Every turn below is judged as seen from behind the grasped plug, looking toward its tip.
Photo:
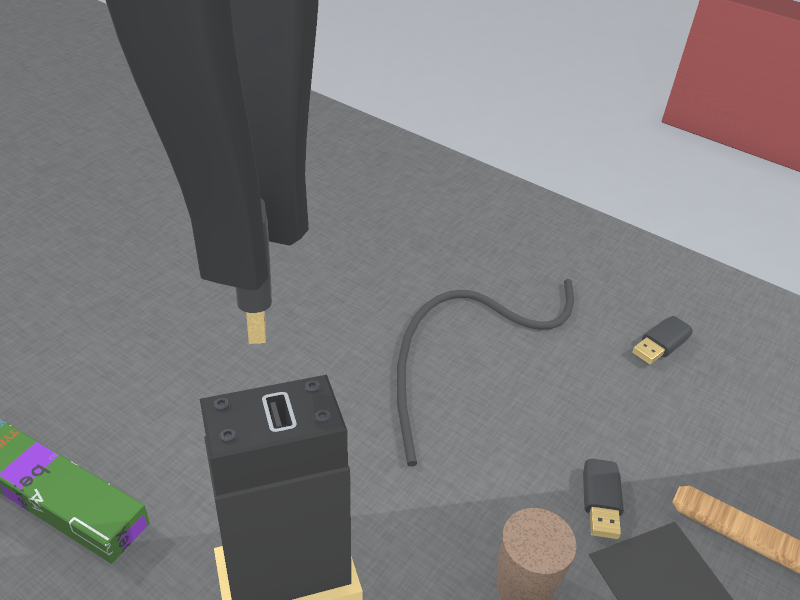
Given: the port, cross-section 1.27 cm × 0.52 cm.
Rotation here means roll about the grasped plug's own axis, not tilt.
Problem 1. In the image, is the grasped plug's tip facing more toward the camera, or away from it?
away

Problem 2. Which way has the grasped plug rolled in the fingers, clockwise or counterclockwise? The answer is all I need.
counterclockwise
